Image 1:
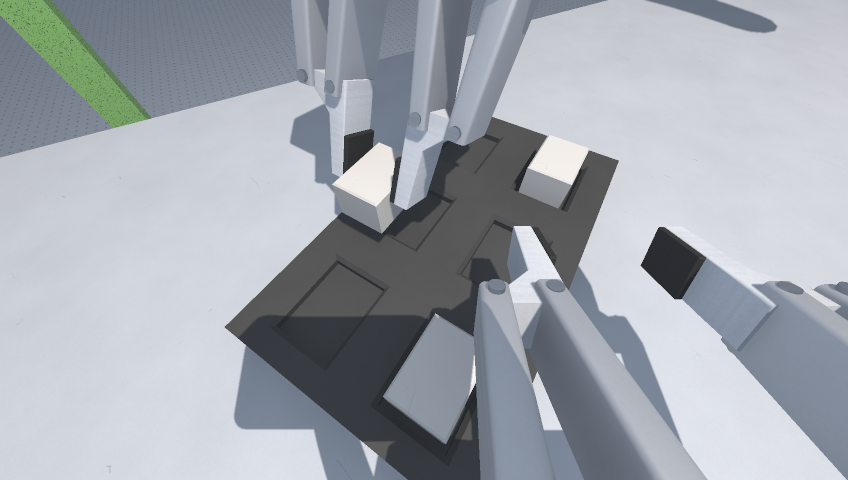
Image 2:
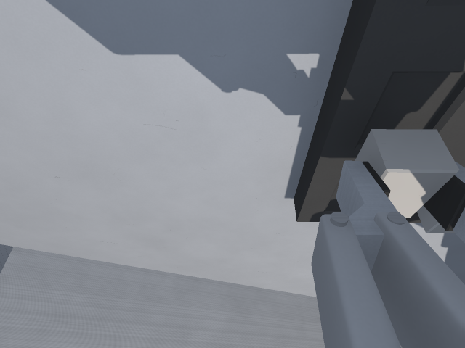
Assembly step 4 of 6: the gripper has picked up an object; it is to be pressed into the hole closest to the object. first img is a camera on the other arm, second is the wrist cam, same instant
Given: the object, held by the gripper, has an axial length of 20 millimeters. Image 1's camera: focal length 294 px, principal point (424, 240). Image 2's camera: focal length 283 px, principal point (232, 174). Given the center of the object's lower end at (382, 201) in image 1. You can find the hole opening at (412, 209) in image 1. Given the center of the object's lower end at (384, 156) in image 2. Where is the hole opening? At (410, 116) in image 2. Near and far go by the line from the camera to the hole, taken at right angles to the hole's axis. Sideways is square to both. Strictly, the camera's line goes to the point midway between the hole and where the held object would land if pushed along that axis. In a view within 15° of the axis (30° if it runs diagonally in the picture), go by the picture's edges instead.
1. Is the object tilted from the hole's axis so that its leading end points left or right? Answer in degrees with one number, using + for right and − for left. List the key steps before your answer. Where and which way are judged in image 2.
Leading end at (384, 156)
20 mm back along its center line: (400, 196)
If it were straight, that would be at (400, 196)
The difference has a component of 0.3 px left
At about 2.97 px/mm, that's 0.3 / 2.97 = 0.1 mm
Its rear end leans asin(0.1 / 20) = 0° that way
Final answer: 0
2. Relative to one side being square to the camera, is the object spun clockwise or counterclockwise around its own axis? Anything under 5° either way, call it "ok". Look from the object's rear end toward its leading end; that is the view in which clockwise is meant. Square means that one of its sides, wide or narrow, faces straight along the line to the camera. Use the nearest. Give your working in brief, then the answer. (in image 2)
Across its leading end, its midline runs from (357, 156) to (411, 156)
Square to the camera, that would run from (357, 165) to (414, 146)
So it's rolled about 33° clockwise
Final answer: clockwise
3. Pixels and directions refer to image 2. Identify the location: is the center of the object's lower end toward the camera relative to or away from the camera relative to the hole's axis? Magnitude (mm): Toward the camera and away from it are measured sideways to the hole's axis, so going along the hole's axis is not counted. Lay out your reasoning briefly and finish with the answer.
Image 2: leading end at (384, 156), hole at (410, 116)
Image 1: leading end at (382, 201), hole at (412, 209)
Let g be the gap along the axis, d the offset away from image 2's camera, and s the offset to the right in image 2
s ≈ -14.5 mm
In image 2 it looks 10.7 mm out along the axis: 0.77 g + 0.64 d + 0.04 s = 10.7
In image 1 it looks 5.0 mm out along the axis: 0.64 g - 0.77 d + 0.01 s = 5.0
Solving: g = 11.9 mm, d = 3.2 mm
Final answer: away, 3.2 mm
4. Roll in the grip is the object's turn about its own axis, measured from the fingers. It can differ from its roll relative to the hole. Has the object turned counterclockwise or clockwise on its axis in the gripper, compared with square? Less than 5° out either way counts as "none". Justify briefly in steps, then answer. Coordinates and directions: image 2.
Across its leading end, its midline runs from (357, 156) to (411, 156)
Square in the fingers, that would run from (357, 156) to (411, 156)
So it's rolled about 0°
Final answer: none
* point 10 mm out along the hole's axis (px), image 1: (411, 197)
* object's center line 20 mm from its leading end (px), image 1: (377, 171)
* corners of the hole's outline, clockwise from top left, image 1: (409, 178), (453, 198), (415, 247), (368, 222)
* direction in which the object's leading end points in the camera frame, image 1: [0.01, 0.56, 0.83]
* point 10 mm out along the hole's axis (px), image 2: (419, 134)
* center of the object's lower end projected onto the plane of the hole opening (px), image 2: (376, 135)
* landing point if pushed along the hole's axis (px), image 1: (385, 216)
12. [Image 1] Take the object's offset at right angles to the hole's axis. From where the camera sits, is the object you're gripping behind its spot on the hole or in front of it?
In front
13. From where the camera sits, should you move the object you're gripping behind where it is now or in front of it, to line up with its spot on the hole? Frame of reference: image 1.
Behind
